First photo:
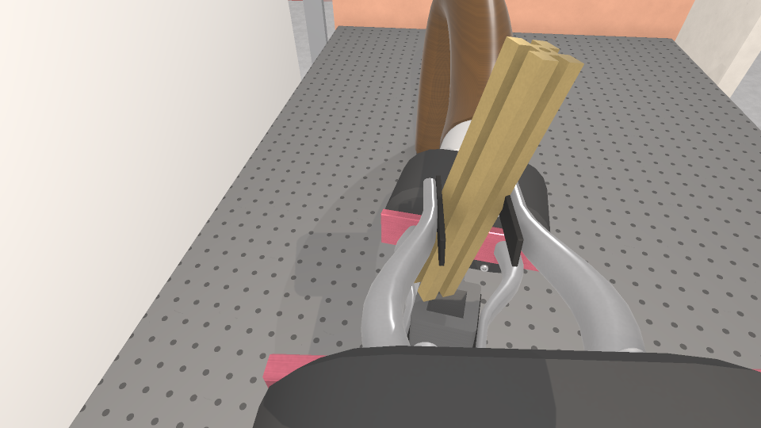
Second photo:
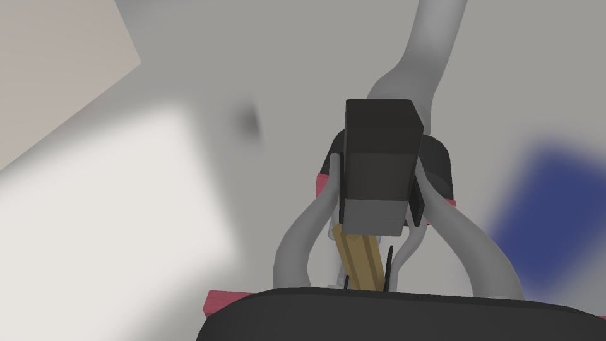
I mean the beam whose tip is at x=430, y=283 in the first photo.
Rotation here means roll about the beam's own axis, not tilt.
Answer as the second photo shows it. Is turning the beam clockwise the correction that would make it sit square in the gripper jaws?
No
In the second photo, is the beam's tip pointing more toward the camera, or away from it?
Toward
